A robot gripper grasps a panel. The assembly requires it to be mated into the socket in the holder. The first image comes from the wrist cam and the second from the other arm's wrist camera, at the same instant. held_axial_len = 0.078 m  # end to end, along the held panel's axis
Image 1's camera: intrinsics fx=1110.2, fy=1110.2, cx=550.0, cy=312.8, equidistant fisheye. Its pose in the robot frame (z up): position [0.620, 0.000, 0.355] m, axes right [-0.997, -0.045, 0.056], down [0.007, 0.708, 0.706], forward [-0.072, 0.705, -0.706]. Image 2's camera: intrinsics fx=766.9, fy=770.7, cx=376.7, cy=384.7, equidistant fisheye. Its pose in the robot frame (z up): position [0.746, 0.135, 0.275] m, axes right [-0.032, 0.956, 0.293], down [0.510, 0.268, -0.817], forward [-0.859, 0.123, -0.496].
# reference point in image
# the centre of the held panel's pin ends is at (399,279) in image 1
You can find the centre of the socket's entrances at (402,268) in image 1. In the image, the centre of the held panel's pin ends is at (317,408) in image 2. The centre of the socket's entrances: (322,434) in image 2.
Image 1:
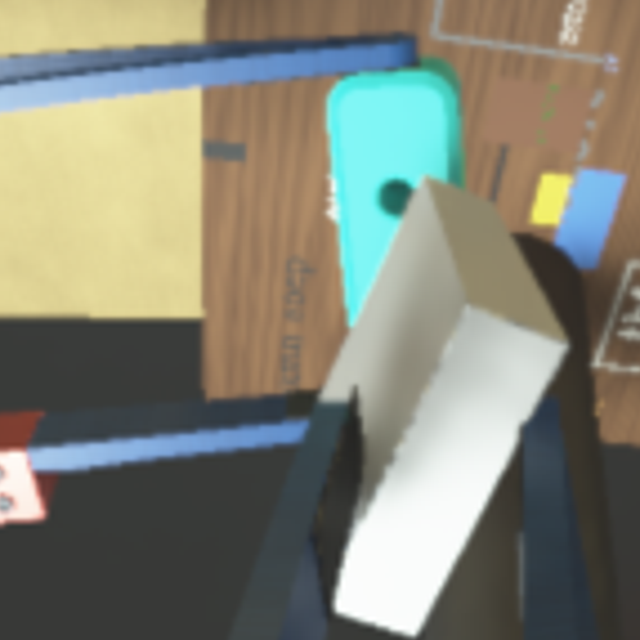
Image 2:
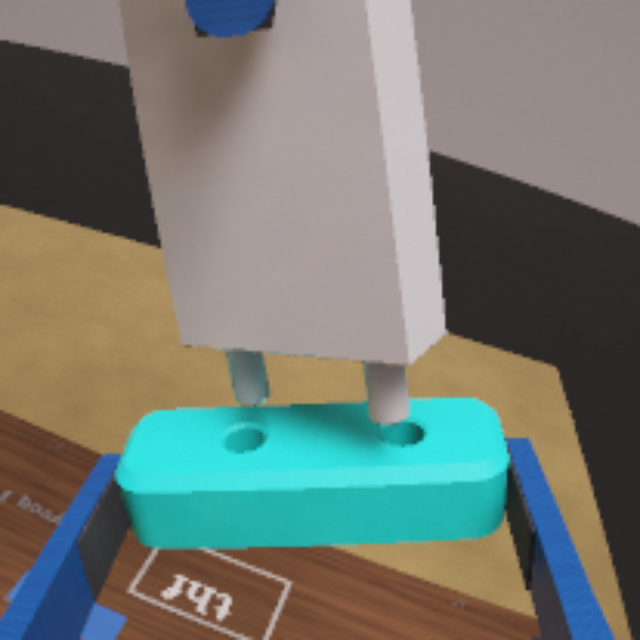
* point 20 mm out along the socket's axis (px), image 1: (391,313)
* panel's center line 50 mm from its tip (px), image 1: (420,389)
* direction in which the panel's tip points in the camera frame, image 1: [-0.19, -0.35, 0.92]
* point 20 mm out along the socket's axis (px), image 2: (313,336)
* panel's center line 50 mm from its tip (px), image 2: (272,117)
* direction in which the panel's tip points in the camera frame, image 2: [0.12, 0.91, 0.40]
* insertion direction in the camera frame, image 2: [0.04, 0.84, 0.55]
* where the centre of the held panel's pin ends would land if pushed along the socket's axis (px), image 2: (320,434)
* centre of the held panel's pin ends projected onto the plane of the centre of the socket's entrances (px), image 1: (402,267)
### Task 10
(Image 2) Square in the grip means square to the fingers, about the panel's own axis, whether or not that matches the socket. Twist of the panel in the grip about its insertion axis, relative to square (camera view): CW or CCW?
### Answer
CW
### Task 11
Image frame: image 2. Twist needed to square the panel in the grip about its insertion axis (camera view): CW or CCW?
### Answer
CCW
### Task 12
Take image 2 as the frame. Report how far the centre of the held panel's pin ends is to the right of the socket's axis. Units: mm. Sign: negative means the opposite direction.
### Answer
-0.4
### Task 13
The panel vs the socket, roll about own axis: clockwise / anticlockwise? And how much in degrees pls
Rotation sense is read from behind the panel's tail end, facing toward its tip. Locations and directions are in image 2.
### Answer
clockwise, 29°
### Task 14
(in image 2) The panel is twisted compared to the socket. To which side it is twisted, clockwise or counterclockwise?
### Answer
Clockwise
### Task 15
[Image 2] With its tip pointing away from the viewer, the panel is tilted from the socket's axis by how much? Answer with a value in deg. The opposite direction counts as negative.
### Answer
-10
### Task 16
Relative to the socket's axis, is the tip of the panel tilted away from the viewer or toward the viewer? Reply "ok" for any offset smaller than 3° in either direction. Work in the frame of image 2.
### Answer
toward
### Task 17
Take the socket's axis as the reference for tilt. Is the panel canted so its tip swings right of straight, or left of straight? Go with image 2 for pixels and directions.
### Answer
Right
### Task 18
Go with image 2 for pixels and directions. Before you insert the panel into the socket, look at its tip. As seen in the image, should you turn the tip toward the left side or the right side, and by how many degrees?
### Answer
The left side, 3 degrees
